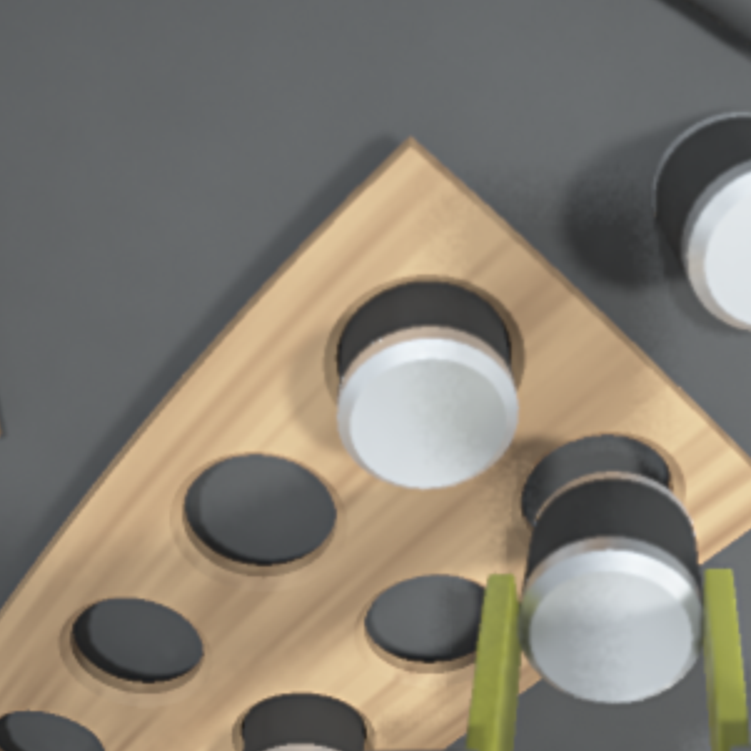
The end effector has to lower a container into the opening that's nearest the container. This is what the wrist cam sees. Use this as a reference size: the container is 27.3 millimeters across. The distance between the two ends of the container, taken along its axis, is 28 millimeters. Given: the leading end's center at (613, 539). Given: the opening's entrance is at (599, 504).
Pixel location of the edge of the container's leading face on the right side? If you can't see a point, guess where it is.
(682, 526)

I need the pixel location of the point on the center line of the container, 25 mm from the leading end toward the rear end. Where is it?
(611, 627)

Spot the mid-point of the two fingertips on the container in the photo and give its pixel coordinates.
(611, 600)

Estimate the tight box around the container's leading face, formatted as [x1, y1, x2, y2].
[544, 477, 683, 597]

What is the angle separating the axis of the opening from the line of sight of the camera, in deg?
41°

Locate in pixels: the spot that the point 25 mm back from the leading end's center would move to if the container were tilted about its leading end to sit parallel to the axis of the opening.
(644, 649)

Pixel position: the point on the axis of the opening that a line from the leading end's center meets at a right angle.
(618, 572)

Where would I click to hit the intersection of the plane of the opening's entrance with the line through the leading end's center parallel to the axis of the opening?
(594, 471)

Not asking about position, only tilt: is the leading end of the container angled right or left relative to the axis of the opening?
Right

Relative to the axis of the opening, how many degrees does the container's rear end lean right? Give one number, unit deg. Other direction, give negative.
-9

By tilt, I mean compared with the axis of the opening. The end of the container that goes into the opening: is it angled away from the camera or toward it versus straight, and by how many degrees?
Away from the camera, 13°

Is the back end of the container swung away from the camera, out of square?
No

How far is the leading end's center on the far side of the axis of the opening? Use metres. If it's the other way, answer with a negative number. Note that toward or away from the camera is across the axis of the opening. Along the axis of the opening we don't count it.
-0.0078
